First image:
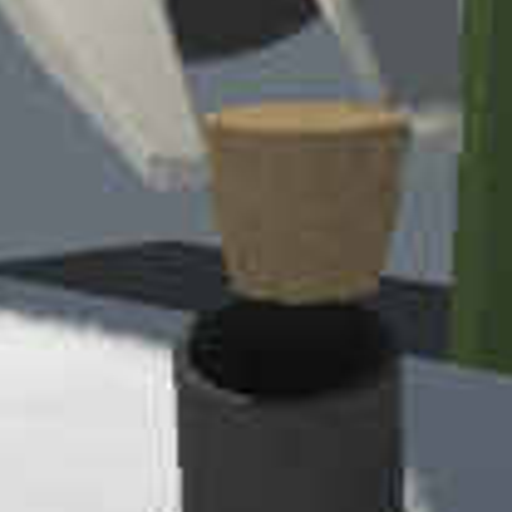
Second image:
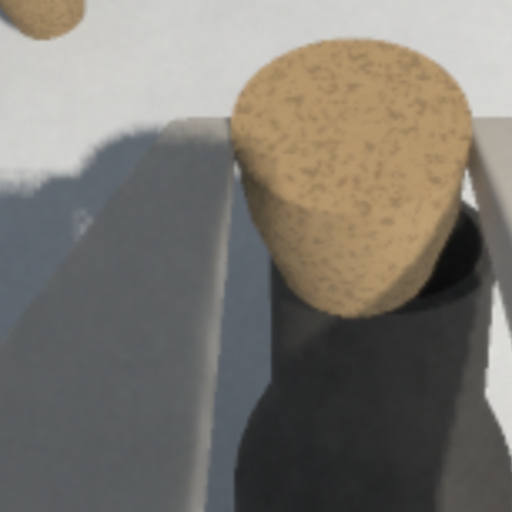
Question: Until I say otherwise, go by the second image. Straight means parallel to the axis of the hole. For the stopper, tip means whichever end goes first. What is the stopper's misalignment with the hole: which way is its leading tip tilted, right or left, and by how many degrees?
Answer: Right, 2 degrees

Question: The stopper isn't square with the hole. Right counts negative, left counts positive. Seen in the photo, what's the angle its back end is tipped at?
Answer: 2°

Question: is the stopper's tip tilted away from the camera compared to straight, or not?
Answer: yes

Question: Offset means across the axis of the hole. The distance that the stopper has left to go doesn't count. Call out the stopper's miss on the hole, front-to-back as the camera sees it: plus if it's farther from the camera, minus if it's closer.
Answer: -8.4 mm

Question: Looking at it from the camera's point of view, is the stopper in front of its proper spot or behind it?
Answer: front

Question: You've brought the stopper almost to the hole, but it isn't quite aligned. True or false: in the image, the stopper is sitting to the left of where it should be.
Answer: True
